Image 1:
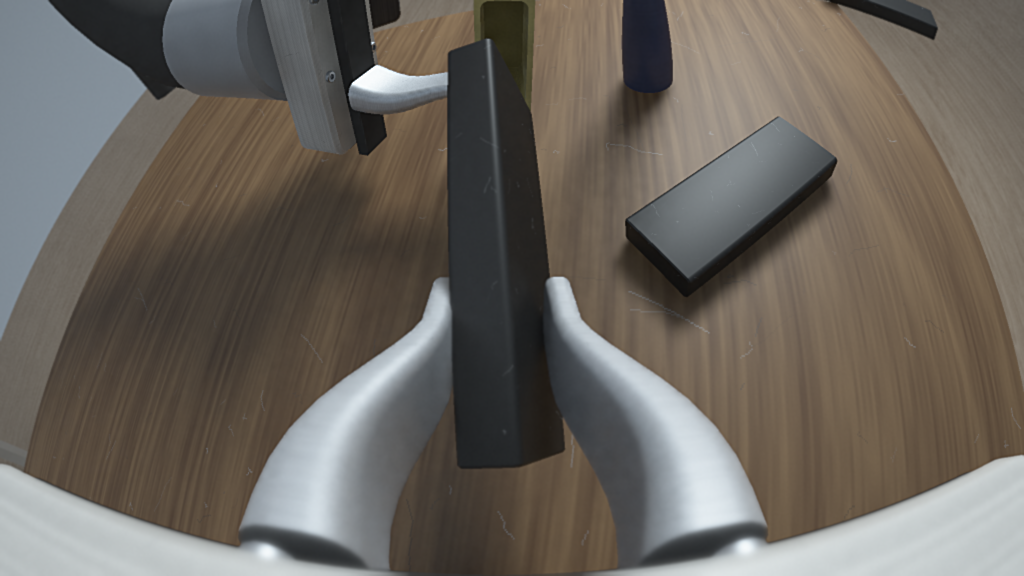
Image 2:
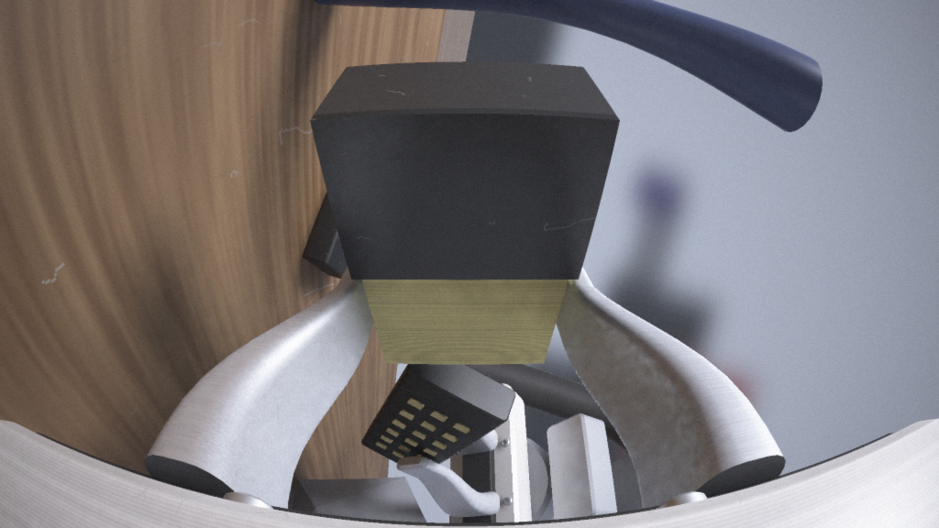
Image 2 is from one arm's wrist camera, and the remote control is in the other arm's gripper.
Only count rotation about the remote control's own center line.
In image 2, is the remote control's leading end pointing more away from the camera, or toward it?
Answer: toward
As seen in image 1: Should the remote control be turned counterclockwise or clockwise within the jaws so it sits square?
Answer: clockwise
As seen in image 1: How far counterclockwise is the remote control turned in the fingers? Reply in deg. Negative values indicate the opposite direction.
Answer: 20
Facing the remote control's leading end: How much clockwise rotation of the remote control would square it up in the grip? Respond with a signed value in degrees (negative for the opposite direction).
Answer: -20
